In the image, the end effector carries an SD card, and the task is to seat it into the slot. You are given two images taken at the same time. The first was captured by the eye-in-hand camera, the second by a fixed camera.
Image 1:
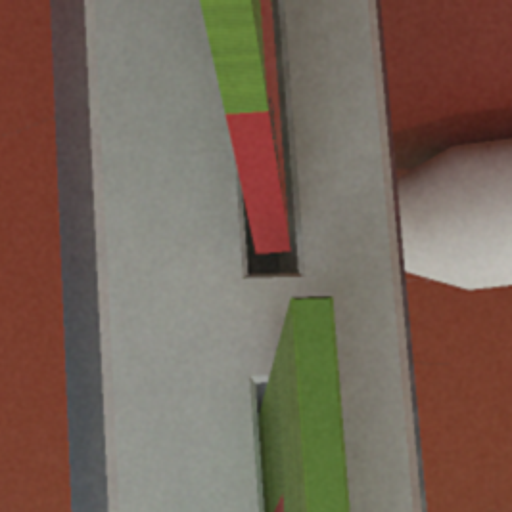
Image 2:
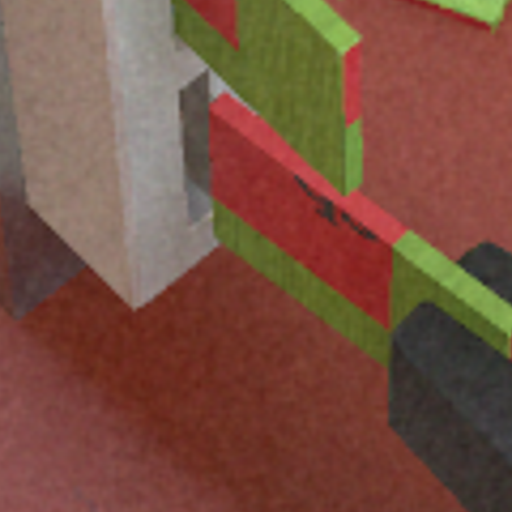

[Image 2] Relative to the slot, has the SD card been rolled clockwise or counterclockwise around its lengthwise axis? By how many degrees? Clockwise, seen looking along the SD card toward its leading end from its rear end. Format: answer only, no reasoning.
0°
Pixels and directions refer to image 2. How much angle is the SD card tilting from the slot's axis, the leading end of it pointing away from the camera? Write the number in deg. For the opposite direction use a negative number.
-4
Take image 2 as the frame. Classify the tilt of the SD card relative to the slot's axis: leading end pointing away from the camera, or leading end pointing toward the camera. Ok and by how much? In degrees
toward, 4°
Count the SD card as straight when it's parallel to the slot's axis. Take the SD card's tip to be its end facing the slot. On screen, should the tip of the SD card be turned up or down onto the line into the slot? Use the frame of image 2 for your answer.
up
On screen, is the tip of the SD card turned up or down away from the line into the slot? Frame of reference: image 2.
down
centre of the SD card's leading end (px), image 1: [260, 76]
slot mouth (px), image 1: [260, 88]
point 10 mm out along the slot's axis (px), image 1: [271, 12]
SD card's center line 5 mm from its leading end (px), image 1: [254, 37]
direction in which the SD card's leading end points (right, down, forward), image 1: [-0.01, 0.22, 0.98]
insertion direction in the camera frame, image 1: [-0.15, 0.21, 0.97]
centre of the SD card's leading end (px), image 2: [217, 164]
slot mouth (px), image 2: [201, 151]
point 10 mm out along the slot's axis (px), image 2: [281, 229]
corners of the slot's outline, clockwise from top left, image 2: [181, 91], [211, 67], [220, 207], [192, 230]
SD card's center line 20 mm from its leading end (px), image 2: [400, 302]
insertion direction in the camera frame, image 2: [-0.70, -0.66, 0.27]
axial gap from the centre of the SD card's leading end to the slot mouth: 1.8 mm
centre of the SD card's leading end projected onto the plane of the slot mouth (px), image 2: [202, 149]
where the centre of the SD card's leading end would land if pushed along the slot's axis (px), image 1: [258, 89]
